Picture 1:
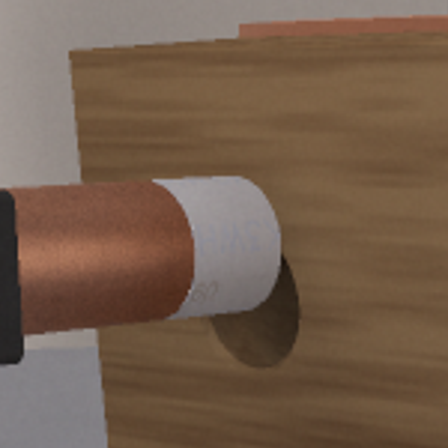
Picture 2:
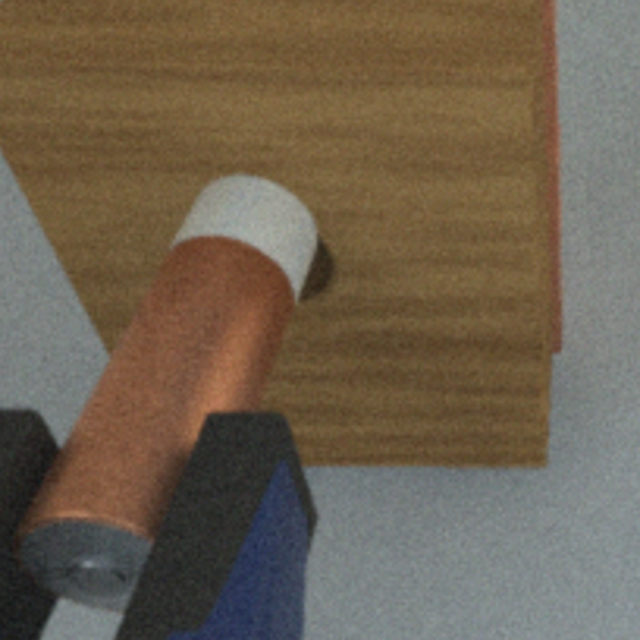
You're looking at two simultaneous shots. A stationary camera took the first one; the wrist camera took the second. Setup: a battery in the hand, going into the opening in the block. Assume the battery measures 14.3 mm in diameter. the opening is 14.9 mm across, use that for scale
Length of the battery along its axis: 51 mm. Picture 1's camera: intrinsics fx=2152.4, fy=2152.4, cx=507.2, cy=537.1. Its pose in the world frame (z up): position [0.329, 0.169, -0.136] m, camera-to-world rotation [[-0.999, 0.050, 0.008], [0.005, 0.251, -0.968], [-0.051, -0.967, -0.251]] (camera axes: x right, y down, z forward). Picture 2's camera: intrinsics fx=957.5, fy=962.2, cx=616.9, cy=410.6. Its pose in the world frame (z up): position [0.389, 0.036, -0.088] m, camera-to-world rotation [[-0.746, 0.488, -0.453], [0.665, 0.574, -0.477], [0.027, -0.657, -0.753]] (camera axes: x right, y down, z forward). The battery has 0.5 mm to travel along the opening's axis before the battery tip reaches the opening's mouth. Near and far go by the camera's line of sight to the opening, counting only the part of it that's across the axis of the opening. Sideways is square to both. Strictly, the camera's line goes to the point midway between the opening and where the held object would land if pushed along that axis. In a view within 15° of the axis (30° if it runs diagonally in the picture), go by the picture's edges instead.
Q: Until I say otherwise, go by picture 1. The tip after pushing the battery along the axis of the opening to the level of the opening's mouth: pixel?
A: (242, 243)
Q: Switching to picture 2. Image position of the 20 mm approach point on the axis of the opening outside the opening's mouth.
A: (229, 379)
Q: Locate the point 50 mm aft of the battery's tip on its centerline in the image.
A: (103, 569)
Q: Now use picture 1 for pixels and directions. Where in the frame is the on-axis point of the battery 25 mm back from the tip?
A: (46, 259)
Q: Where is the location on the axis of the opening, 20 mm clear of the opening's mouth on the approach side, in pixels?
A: (99, 329)
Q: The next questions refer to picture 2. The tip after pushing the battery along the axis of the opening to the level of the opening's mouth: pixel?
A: (258, 222)
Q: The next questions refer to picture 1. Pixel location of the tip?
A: (238, 243)
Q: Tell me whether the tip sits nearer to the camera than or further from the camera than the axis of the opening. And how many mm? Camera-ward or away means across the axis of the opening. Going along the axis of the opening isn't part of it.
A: nearer, 1.1 mm
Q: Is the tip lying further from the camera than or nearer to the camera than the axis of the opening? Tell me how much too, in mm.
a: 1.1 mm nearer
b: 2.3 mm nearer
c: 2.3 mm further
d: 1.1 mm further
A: a
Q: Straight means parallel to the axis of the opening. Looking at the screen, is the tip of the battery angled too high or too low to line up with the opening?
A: Too low
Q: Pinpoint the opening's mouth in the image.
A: (246, 301)
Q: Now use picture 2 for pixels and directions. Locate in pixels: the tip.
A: (257, 225)
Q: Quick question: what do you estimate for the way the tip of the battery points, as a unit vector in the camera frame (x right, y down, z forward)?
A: [0.00, -0.71, 0.70]
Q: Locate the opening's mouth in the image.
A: (270, 262)
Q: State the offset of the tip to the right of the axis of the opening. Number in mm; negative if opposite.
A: -2.8
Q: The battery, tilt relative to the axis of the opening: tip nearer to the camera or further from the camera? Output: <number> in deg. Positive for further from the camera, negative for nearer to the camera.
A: 3
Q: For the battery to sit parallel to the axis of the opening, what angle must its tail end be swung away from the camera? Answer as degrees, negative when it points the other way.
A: 3
